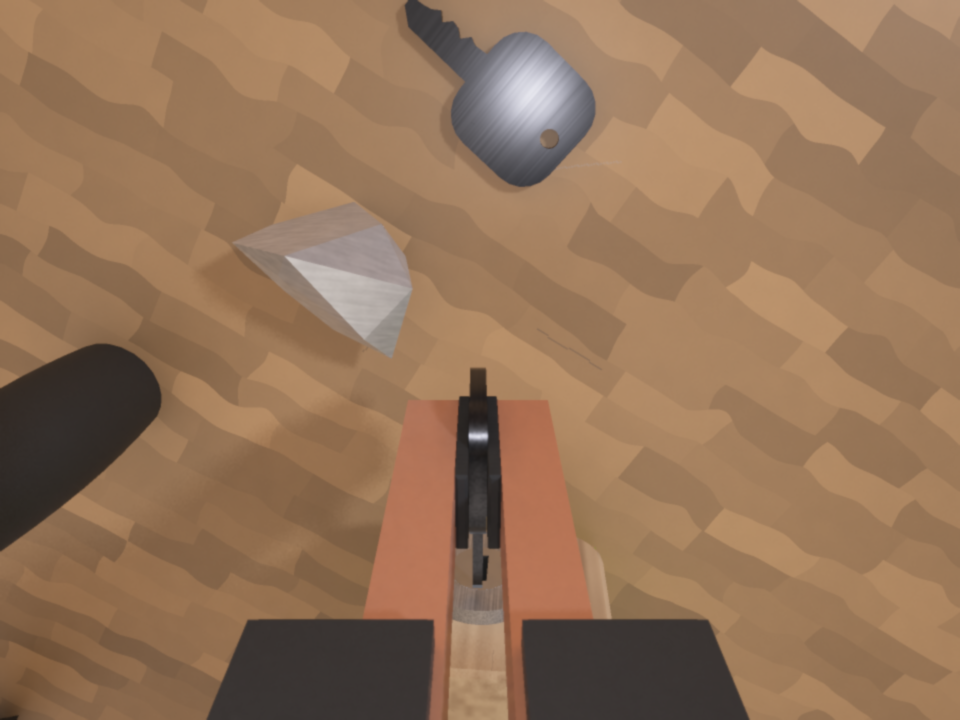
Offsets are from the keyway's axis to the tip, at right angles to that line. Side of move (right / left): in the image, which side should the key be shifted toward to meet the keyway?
Right
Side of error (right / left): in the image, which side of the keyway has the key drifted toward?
Left
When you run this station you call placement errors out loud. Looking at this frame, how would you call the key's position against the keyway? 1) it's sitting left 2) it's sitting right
1
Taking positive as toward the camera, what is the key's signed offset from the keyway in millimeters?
+7.0 mm
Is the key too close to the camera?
Yes.
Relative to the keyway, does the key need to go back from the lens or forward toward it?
Back from the lens, 7.0 mm.
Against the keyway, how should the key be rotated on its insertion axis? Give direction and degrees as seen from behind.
Clockwise 4°
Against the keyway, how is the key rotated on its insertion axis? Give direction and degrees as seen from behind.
Anticlockwise 4°
